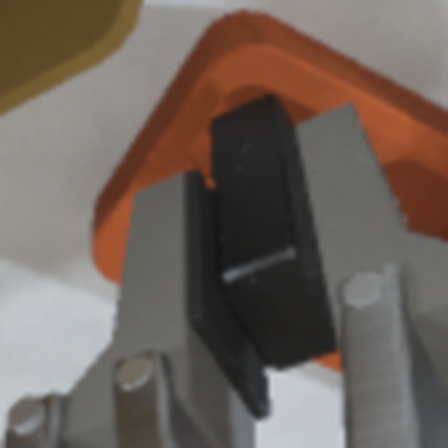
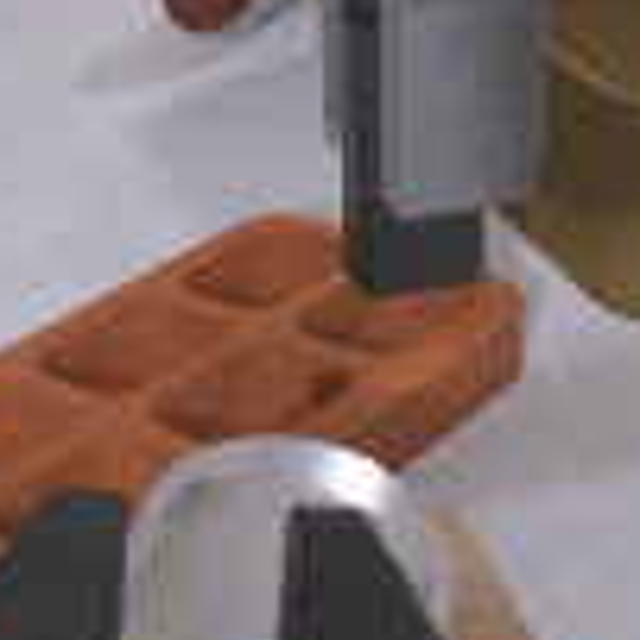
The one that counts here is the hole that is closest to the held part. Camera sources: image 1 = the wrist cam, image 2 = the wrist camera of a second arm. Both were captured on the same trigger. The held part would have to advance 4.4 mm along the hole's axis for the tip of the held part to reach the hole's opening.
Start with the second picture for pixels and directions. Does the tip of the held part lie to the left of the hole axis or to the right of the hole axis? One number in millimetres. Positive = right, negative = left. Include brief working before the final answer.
Tip at [413, 275], hole at [387, 307]
Gap along the axis ≈ 4.4 mm
Pushed straight in, it lands at [413, 299]
Its miss has a component of 26.1 px right
Scale that way ≈ 6.36 px/mm
Offset = 26.1 / 6.36 = 4.1 mm
Final answer: 4.1
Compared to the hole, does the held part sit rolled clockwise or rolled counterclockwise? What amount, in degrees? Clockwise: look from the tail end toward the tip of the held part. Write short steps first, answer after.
Across its tip, its midline runs from [356, 283] to [468, 266]
Matched to the hole, that would run from [376, 295] to [447, 255]
So it's rolled about 33° clockwise
Final answer: Clockwise, 33°
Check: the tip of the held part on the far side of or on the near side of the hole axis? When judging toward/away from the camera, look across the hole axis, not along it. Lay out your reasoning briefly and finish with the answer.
The second picture: tip at [413, 275], hole at [387, 307]
The first picture: tip at [264, 149], hole at [275, 153]
Let g be the gap along the axis, d the offset away from the second picture's camera, and s the offset to the right in the second picture
s ≈ 4.1 mm
In the second picture it looks 4.9 mm out along the axis: 0.88 g + 0.48 d = 4.9
In the first picture it looks -1.7 mm across the axis (right is positive): -0.99 d + 0.12 s = -1.7
Solving: g = 4.4 mm, d = 2.2 mm
Final answer: Far side
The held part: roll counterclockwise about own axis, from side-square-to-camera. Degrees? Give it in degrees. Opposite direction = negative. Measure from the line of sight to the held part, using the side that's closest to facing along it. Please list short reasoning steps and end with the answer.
Across its tip, its midline runs from [356, 283] to [468, 266]
Square to the camera, that would run from [353, 274] to [473, 275]
So it's rolled about 20° counterclockwise
Final answer: 20
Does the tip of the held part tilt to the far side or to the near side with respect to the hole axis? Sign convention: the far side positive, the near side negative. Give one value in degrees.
-2
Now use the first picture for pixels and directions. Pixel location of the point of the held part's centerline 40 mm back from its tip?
[285, 305]
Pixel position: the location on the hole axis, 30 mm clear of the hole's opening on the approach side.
[300, 262]
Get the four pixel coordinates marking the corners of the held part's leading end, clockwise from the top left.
[210, 120], [273, 92], [316, 177], [255, 201]
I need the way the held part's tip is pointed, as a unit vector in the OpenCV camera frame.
[0.00, -0.60, 0.80]
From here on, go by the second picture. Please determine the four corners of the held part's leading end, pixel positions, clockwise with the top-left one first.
[344, 269], [455, 252], [482, 281], [368, 299]
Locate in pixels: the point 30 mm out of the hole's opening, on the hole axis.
[382, 131]
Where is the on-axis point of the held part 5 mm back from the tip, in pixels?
[413, 246]
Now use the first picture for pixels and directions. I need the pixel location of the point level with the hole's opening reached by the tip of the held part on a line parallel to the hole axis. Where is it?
[261, 135]
